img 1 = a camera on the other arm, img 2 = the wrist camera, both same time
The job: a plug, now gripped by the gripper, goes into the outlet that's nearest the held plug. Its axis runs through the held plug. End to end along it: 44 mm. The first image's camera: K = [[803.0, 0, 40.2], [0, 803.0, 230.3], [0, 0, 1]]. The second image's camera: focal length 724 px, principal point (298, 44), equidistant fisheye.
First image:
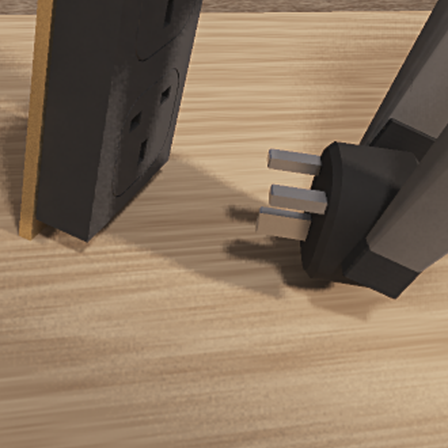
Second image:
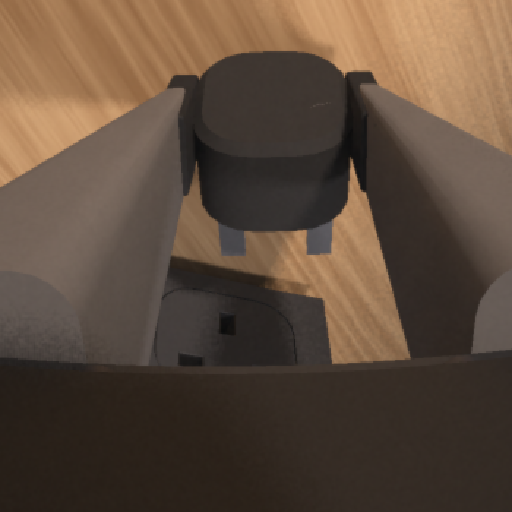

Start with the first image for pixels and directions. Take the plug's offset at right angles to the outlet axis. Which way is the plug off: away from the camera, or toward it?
away
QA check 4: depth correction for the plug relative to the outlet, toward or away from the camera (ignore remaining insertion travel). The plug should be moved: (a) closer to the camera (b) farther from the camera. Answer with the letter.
a
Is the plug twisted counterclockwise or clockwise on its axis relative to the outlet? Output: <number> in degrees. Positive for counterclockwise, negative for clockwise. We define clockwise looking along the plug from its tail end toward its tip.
-2
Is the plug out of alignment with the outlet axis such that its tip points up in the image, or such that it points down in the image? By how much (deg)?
Down, 13°
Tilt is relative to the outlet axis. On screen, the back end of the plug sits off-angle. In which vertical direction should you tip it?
Down
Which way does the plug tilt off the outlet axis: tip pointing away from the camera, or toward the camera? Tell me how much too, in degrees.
Toward, 17°
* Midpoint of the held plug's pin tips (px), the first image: (262, 200)
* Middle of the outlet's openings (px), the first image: (146, 133)
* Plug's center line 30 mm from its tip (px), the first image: (358, 215)
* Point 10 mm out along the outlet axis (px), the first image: (173, 143)
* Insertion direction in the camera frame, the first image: [-0.84, -0.39, 0.38]
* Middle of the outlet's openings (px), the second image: (227, 342)
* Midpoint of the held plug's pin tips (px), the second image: (275, 225)
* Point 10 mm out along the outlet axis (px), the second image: (237, 322)
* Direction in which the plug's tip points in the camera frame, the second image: [0.00, 0.86, 0.51]
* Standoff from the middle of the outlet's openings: 43.5 mm
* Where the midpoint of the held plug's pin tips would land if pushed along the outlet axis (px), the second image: (227, 322)
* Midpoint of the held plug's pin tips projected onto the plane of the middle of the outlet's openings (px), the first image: (142, 152)
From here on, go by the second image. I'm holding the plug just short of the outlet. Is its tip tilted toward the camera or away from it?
Away from the camera.
